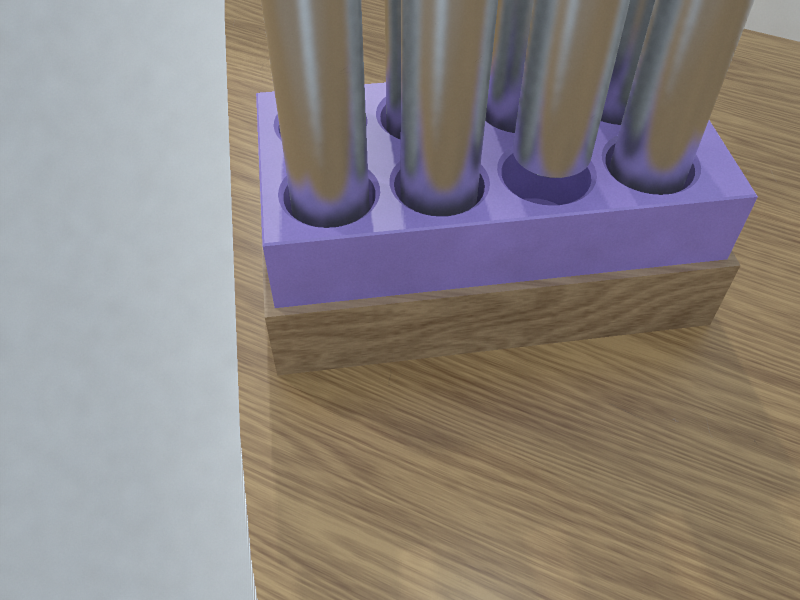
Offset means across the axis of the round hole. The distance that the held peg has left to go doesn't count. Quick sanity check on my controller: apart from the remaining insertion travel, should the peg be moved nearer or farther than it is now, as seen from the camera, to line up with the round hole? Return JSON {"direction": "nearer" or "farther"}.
{"direction": "nearer"}

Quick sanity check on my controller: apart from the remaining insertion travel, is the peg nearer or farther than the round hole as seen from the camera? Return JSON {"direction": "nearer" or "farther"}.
{"direction": "farther"}
